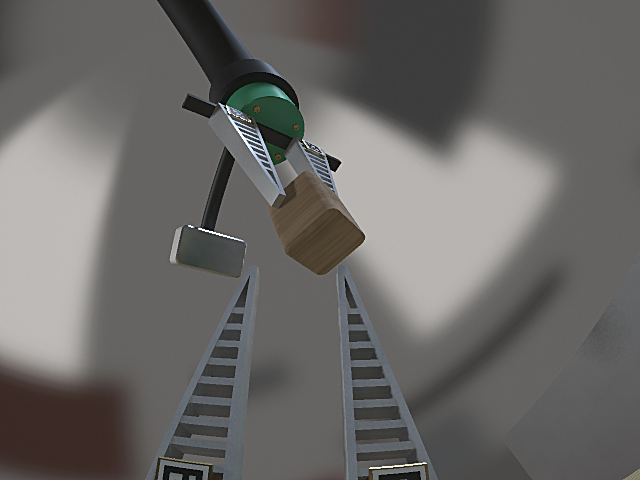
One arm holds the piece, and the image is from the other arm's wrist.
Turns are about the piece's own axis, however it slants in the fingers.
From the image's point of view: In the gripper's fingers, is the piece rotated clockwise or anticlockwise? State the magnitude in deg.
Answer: 18° clockwise

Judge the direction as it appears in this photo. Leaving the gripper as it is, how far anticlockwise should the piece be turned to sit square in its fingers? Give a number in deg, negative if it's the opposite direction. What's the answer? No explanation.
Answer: +18

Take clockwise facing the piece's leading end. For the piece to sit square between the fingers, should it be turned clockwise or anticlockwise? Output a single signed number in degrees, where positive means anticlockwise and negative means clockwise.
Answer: +18
